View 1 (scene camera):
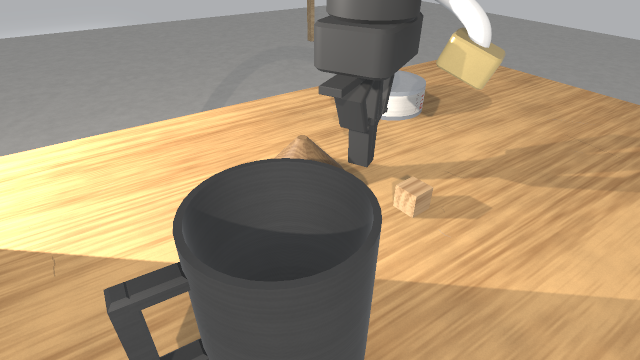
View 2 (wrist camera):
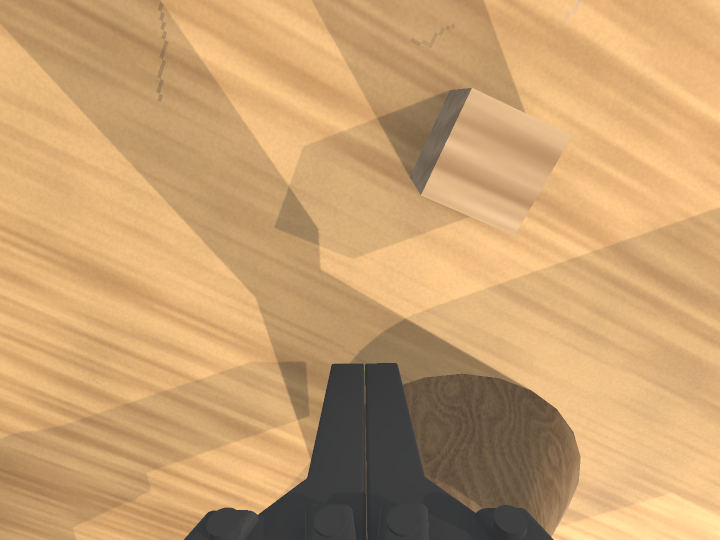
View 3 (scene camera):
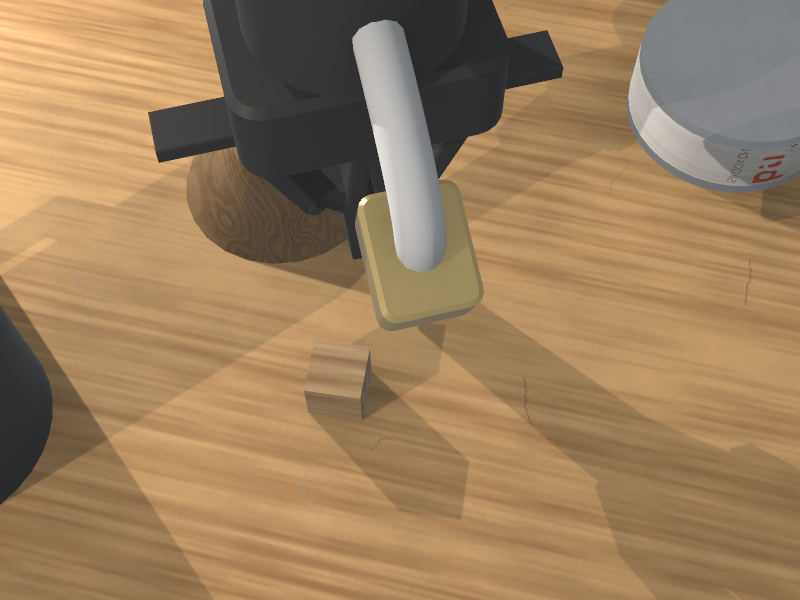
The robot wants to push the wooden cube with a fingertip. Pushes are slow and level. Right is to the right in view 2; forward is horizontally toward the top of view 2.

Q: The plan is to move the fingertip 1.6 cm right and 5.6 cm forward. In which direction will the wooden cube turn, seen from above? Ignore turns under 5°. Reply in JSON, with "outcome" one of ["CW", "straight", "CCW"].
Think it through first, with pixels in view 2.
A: The push goes from (364, 395) to (444, 163).
In view 2, it goes mostly up.
The center of mass is at (480, 159). Projected to the push's height, it's at (486, 162).
The push's line passes left of the center of mass.
Pushing up, left of the center of mass, turns it clockwise.
Answer: {"outcome": "CW"}

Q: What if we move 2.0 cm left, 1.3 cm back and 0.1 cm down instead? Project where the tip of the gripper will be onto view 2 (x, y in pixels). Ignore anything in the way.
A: (287, 435)
